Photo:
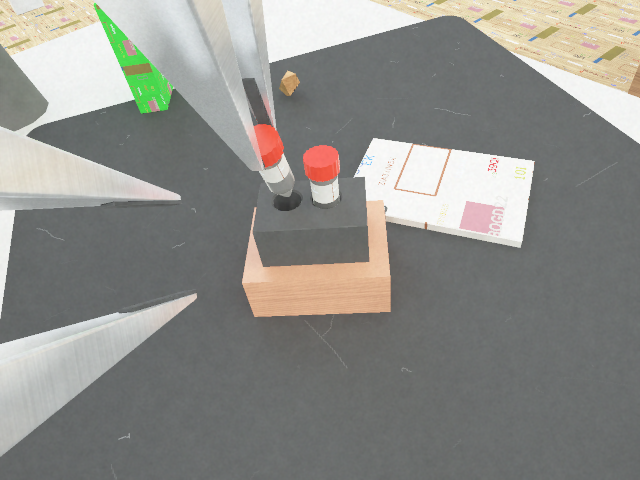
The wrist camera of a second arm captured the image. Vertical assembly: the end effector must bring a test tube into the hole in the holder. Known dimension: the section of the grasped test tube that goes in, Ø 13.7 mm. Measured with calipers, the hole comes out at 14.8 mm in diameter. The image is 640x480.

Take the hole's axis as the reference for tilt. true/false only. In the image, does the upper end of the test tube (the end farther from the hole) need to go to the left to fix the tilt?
false
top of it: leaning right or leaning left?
left
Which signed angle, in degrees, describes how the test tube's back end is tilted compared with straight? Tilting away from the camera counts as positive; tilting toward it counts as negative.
-16.5°
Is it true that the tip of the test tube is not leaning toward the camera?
Yes
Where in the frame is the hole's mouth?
[286, 199]
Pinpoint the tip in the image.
[287, 194]
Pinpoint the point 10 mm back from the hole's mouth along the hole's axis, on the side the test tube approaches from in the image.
[283, 185]
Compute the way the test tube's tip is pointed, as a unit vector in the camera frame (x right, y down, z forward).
[0.20, 0.40, 0.89]
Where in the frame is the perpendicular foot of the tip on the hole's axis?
[286, 196]
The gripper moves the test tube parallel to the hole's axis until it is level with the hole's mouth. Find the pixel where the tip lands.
[288, 197]
